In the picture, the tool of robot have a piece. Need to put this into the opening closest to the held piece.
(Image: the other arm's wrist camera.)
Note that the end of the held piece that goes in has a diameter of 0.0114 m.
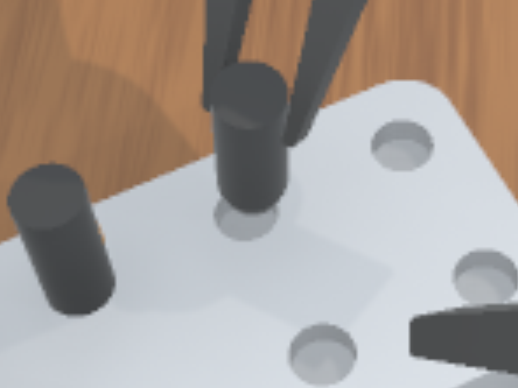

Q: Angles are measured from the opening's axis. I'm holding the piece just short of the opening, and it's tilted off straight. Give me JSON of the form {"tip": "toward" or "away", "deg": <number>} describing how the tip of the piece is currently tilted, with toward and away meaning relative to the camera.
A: {"tip": "away", "deg": 7}
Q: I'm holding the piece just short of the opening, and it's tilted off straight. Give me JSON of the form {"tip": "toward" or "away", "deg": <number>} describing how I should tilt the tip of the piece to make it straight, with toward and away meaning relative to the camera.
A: {"tip": "toward", "deg": 7}
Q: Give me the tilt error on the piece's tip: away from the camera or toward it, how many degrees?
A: Away from the camera, 7°
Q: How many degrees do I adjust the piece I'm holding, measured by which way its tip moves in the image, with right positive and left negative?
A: 3°
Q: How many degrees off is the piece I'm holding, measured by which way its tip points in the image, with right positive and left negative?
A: -3°
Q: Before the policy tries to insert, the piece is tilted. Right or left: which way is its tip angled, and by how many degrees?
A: Left, 3 degrees
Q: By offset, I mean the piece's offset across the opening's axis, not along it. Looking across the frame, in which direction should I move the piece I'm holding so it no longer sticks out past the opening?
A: To the left.
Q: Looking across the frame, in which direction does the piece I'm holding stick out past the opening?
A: To the right.
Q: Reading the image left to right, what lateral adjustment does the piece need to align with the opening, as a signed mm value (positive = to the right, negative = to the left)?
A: -1.9 mm
